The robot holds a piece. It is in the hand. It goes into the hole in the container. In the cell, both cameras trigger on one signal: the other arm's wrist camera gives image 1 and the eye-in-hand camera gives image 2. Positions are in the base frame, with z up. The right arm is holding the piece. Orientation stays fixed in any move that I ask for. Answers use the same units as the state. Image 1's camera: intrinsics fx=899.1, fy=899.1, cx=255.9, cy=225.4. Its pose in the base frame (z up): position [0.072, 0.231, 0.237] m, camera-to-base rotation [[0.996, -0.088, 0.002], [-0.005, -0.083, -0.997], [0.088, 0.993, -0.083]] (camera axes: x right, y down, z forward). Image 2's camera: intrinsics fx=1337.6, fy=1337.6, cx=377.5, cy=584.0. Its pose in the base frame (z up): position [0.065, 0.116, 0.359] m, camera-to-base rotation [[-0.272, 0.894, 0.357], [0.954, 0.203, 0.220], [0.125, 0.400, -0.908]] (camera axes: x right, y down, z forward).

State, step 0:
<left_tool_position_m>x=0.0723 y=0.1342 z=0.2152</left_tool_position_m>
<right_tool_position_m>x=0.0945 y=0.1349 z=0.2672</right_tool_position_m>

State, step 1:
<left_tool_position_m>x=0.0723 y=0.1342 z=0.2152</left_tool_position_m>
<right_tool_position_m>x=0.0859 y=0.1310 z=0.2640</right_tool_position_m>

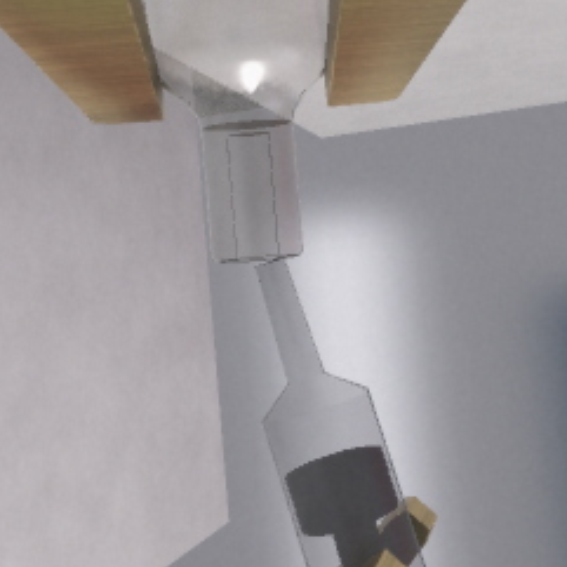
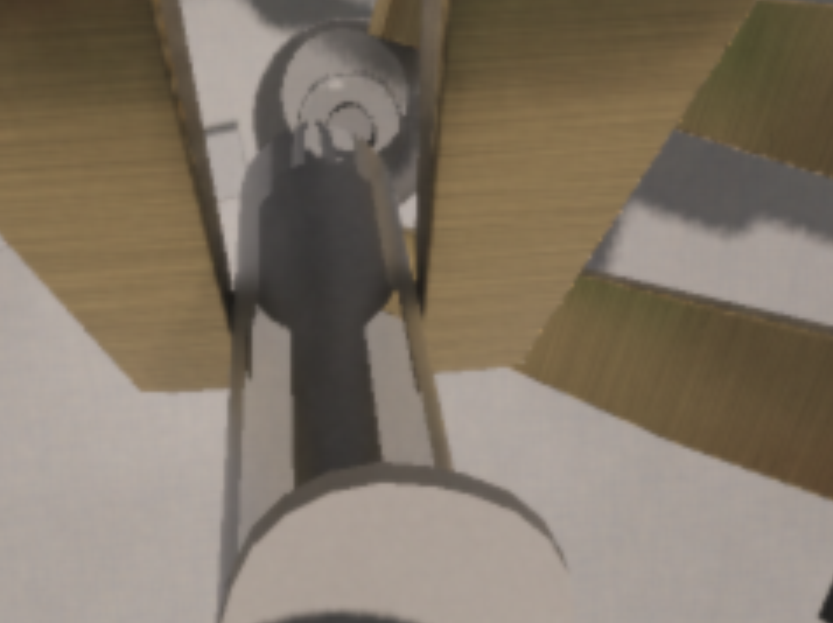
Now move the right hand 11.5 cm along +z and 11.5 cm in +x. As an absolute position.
x=0.2009 y=0.1310 z=0.3790
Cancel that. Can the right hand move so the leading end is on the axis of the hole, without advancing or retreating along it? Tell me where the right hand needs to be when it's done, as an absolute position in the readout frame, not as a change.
x=0.0846 y=0.1342 z=0.2643
